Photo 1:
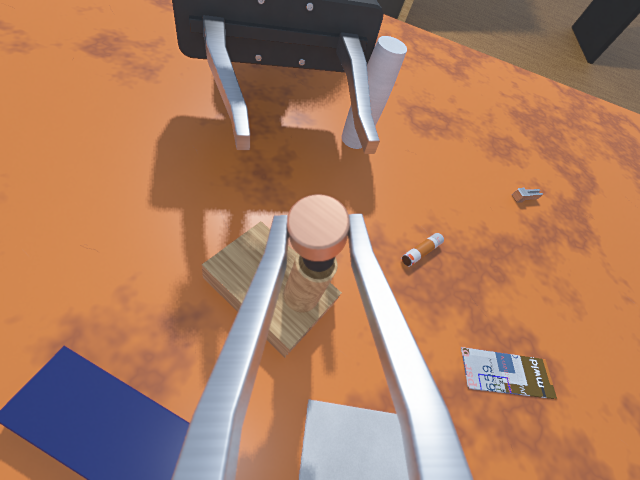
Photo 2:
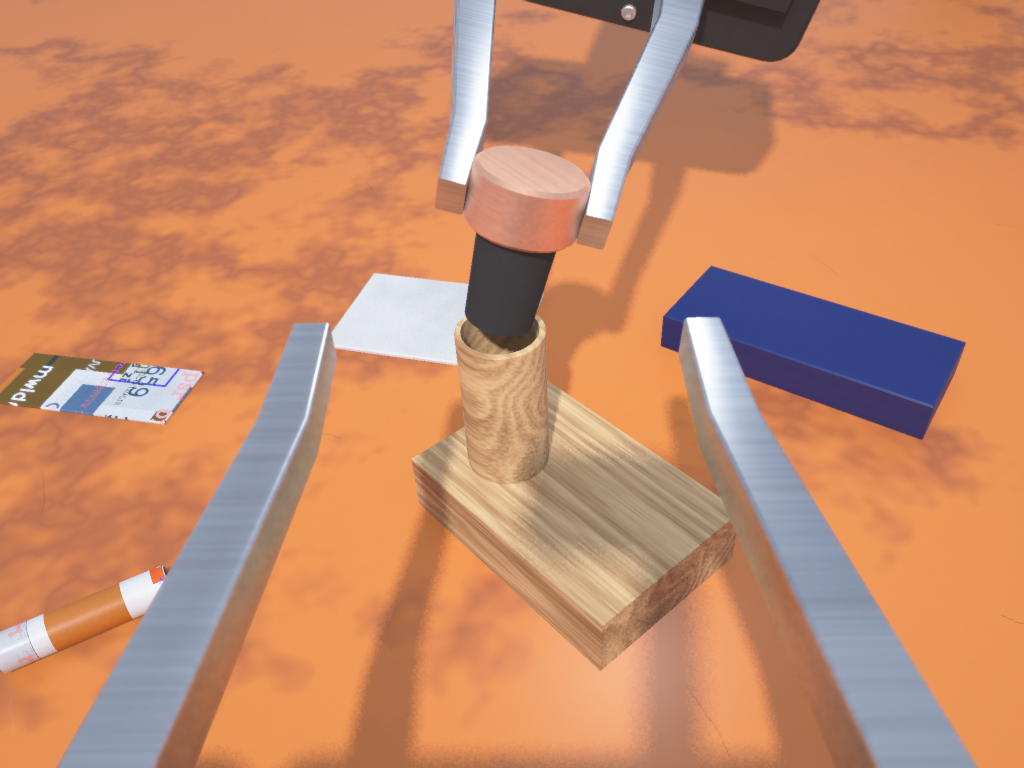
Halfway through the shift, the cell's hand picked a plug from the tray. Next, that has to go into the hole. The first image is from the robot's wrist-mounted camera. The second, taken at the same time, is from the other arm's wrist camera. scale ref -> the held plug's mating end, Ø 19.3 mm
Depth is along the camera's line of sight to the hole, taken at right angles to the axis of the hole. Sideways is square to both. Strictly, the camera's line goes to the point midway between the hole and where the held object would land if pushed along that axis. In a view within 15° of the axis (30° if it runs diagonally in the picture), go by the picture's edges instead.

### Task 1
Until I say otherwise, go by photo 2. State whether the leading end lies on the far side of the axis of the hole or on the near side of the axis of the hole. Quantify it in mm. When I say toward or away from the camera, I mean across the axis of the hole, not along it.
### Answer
near side, 0.9 mm
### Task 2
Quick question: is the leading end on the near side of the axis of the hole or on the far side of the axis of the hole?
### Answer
near side
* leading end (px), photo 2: (498, 317)
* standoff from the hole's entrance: 4.7 mm
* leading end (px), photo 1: (318, 256)
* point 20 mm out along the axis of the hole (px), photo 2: (495, 262)
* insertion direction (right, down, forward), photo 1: [-0.24, 0.53, 0.81]
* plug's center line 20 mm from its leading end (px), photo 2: (515, 246)
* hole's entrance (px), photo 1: (316, 262)
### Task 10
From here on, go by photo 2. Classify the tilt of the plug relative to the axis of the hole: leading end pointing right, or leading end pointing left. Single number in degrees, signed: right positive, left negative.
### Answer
-14.9
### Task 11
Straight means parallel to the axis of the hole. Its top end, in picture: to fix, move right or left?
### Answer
left
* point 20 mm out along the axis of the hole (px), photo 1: (326, 243)
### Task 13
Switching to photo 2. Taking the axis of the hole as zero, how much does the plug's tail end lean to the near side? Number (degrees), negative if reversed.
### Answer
-3.8
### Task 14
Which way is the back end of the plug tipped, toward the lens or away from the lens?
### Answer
Away from the lens
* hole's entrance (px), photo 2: (499, 330)
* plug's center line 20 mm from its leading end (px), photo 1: (318, 240)
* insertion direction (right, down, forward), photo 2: [0.05, 0.76, 0.64]
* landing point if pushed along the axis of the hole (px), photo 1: (316, 260)
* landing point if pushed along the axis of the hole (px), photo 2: (499, 332)
